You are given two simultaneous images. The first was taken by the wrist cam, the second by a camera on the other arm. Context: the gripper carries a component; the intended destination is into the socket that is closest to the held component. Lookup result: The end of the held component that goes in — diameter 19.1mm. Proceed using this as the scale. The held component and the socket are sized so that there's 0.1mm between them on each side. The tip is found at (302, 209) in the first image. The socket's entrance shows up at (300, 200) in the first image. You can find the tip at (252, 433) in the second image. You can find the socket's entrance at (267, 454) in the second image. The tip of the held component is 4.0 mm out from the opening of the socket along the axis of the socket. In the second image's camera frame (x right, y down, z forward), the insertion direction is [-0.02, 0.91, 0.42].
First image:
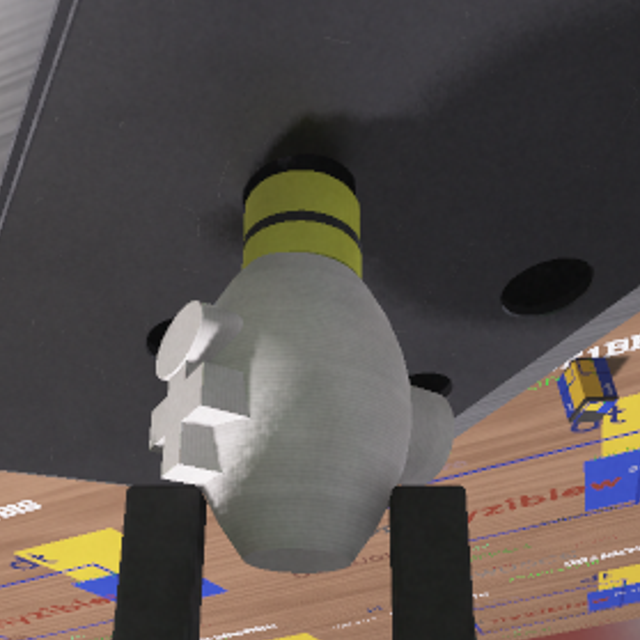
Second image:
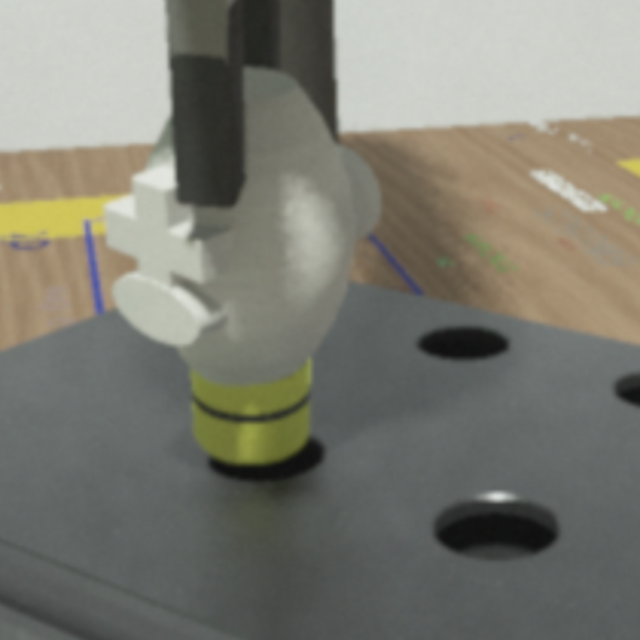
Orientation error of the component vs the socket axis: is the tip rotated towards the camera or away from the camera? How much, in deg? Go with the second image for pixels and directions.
Away, 8°
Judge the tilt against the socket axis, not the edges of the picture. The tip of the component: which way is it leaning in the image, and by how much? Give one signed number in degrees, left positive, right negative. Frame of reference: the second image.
3°
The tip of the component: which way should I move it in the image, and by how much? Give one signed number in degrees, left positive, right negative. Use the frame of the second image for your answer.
-3°
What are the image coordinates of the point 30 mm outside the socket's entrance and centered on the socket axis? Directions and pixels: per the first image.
(322, 347)
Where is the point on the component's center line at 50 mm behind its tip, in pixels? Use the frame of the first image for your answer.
(298, 494)
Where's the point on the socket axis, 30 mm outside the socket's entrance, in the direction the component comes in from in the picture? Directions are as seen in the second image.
(254, 286)
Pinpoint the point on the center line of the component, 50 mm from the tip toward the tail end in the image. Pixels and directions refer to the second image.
(246, 149)
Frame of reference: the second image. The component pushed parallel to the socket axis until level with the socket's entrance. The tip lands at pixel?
(254, 454)
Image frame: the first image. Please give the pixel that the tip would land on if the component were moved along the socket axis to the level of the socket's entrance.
(299, 190)
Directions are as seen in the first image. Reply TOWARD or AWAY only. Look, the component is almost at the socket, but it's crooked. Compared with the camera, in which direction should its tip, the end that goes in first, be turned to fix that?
AWAY
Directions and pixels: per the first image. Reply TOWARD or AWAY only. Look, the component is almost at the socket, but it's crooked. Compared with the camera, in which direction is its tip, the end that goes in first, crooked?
TOWARD
